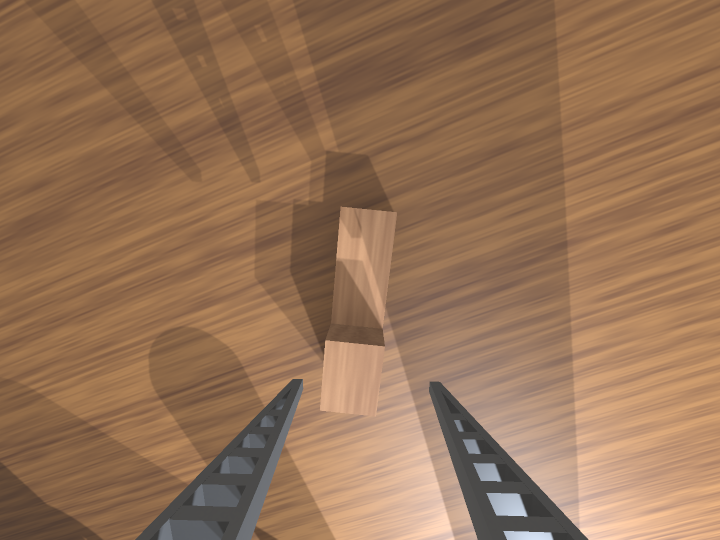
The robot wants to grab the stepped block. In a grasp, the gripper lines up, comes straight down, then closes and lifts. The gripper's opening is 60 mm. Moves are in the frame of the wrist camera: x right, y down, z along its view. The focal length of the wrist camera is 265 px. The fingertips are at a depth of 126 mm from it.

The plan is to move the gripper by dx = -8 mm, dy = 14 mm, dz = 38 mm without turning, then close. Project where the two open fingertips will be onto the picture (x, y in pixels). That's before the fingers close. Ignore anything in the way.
(303, 379) and (400, 381)

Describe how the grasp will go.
It's held firmly, and lifts cleanly.

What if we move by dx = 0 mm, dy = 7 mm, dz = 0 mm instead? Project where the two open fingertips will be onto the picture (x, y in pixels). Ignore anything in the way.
(303, 398) and (429, 401)

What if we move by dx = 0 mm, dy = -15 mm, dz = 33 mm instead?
(314, 336) and (414, 337)

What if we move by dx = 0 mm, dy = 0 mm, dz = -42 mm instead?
(274, 440) and (464, 445)

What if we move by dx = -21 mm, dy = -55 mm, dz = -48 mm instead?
(197, 269) and (401, 271)

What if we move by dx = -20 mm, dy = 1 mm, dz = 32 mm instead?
(280, 362) and (380, 364)

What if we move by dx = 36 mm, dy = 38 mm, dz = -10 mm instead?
(380, 478) and (518, 482)

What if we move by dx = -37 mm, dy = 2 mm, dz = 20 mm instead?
(244, 372) and (352, 374)
